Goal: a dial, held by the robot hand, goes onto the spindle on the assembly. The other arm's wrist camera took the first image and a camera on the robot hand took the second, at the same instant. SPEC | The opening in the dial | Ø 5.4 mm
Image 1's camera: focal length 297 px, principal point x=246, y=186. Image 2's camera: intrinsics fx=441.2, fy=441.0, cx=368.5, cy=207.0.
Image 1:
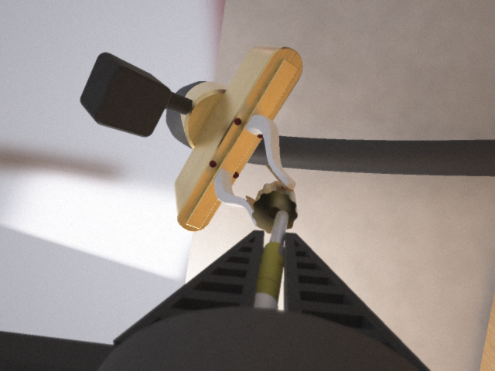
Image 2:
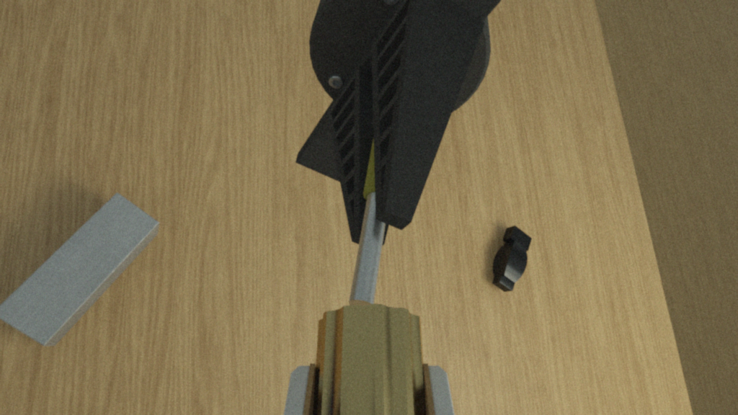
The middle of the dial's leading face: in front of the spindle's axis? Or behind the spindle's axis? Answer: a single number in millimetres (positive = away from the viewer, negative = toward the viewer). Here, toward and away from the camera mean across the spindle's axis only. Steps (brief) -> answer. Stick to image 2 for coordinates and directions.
Image 2: leading end at x=369, y=321, spindle at x=361, y=304
Image 1: leading end at x=274, y=212, spindle at x=282, y=216
Let g be the gap along the axis, d the offset away from image 2's camera, and s the offset to the right in image 2
s ≈ 2.2 mm
In image 2 it looks 2.9 mm out along the axis: 0.94 g + 0.34 d = 2.9
In image 1 it looks -3.5 mm across the axis (right is positive): 0.95 d - 0.32 s = -3.5
Solving: g = 4.1 mm, d = -2.9 mm
So: -2.9
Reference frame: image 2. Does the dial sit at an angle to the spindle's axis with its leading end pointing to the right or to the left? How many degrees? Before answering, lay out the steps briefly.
Leading end at x=369, y=321
10 mm back along its center line: x=369, y=375
If it were straight, that would be at x=361, y=375
The difference has a component of 7.9 px to the right
At about 5.52 px/mm, that's 7.9 / 5.52 = 1.4 mm
Its rear end leans asin(1.4 / 10) = 8° that way, so its leading end points to the left
So: 8 deg left
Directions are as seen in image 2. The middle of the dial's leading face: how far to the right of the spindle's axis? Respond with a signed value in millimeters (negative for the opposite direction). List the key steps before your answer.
Leading end at x=369, y=321, spindle at x=361, y=304
Gap along the axis ≈ 4.2 mm
Pushed straight on, it lands at x=372, y=301
Its miss has a component of 11.0 px to the right
Scale that way ≈ 4.97 px/mm
Offset = 11.0 / 4.97 = 2.2 mm
So: +2.2
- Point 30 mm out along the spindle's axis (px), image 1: x=287, y=191
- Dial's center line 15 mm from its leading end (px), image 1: x=275, y=203
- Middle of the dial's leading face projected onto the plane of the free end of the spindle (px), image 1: x=273, y=217
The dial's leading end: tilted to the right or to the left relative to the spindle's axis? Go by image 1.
Right
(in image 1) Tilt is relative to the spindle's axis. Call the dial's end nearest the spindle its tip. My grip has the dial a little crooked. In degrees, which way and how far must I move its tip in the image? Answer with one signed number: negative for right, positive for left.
3°
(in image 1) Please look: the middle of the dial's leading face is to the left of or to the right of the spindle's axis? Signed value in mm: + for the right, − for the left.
-3.4
